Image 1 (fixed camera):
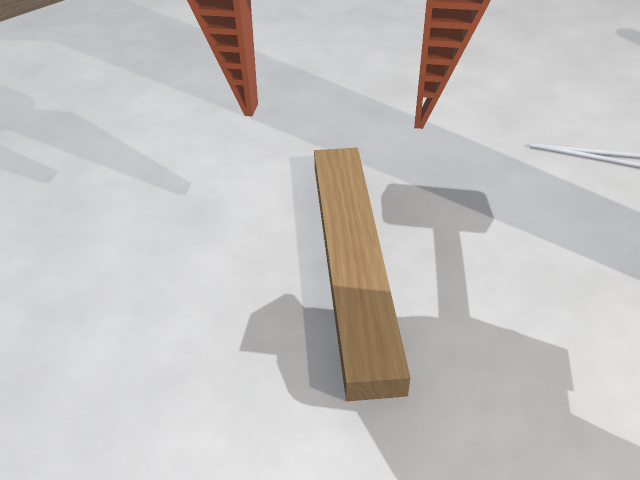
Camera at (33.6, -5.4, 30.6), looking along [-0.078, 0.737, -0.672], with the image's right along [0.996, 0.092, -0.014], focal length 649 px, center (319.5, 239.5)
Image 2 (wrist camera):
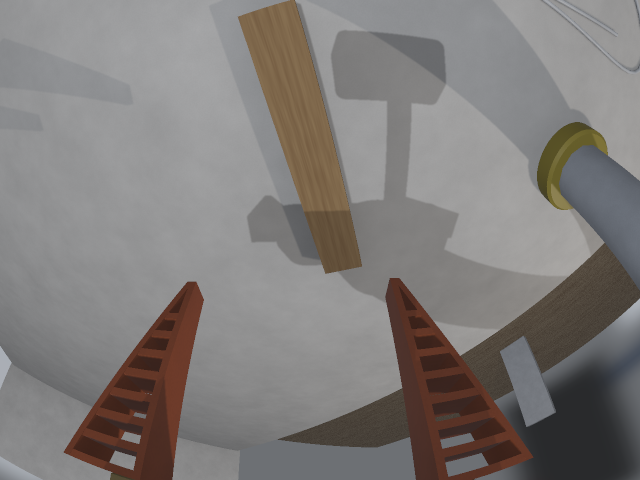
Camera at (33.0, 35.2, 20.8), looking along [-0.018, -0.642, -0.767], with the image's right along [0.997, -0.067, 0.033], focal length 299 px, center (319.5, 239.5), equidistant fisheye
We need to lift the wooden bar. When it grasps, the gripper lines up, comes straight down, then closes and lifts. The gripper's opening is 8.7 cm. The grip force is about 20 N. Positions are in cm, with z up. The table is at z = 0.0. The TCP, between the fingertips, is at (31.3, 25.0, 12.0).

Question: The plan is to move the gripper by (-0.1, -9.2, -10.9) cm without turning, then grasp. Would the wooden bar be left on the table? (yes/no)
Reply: yes

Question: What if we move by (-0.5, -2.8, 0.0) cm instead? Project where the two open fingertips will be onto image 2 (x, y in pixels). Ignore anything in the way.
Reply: (210, 324) and (373, 322)

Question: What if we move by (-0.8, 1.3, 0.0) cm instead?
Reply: (174, 272) and (371, 270)
